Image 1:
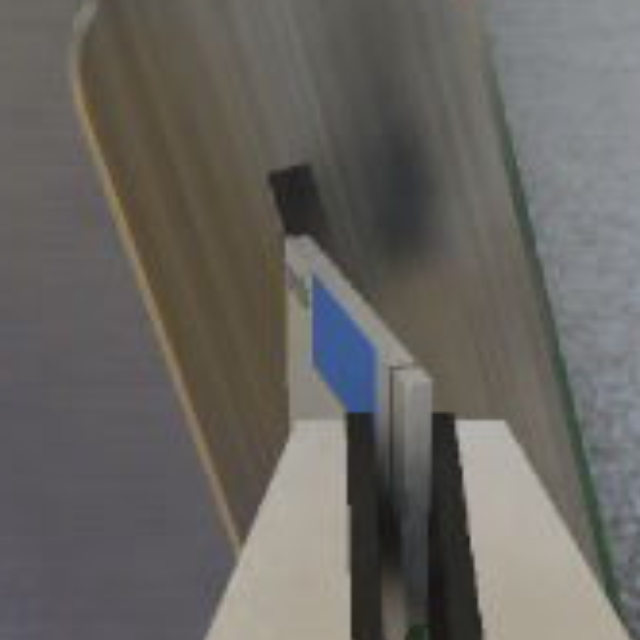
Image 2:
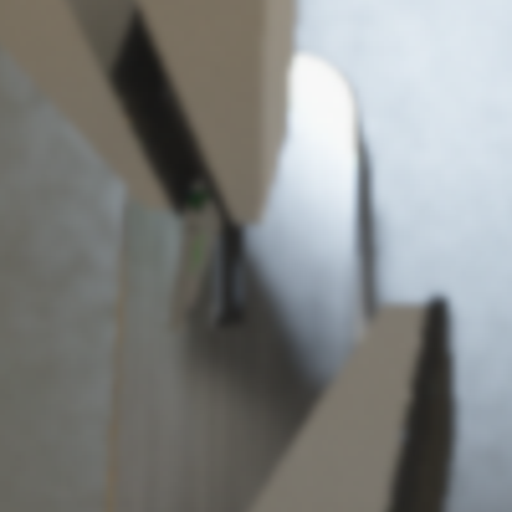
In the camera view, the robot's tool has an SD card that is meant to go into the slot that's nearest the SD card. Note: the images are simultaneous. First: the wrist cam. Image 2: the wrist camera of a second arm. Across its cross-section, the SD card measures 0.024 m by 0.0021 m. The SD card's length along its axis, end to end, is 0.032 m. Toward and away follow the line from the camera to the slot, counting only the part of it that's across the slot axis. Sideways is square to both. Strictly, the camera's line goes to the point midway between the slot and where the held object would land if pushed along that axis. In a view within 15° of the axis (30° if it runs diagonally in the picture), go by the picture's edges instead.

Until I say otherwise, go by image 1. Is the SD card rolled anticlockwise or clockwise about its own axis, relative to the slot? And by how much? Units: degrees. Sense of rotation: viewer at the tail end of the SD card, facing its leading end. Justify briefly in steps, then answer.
Across its leading end, its midline runs from [287, 361] to [309, 358]
Matched to the slot, that would run from [287, 364] to [308, 356]
So it's rolled about 15° clockwise
Answer: Clockwise, 15°
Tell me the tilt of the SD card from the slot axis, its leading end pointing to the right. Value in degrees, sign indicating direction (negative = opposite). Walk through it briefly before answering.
Leading end at [298, 360]
30 mm back along its center line: [408, 517]
If it were straight, that would be at [293, 554]
The difference has a component of 114.9 px to the right
At about 13.2 px/mm, that's 114.9 / 13.2 = 8.7 mm
Its tail end leans asin(8.7 / 30) = 17° that way, so its leading end points to the left
Answer: -17
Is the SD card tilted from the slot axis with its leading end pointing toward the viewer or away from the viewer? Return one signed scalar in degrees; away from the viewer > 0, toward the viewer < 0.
5
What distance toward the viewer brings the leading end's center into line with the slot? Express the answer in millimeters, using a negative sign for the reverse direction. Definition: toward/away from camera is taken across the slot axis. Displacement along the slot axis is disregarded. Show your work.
Image 1: leading end at [298, 360], slot at [326, 297]
Image 2: leading end at [199, 261], slot at [230, 246]
Let g be the gap along the axis, d the offset away from image 1's camera, and s the offset to the right in image 1
s ≈ -2.5 mm
In image 1 it looks 5.7 mm out along the axis: 0.46 g + 0.89 d + 0.01 s = 5.7
In image 2 it looks -0.3 mm out along the axis: 0.53 g - 0.68 d - 0.5 s = -0.3
Solving: g = 3.2 mm, d = 4.8 mm
Answer: 4.8
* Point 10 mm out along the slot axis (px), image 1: [326, 351]
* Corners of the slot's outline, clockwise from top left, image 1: [267, 176], [309, 165], [382, 410], [342, 419]
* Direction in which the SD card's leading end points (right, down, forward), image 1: [-0.26, -0.40, 0.88]
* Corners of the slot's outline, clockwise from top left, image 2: [219, 173], [244, 171], [242, 323], [215, 325]
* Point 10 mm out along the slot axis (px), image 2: [215, 211]
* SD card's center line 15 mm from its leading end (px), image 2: [209, 207]
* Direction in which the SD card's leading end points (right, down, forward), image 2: [-0.28, 0.49, 0.82]
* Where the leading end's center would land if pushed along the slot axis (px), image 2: [204, 271]
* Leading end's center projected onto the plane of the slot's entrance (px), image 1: [298, 343]
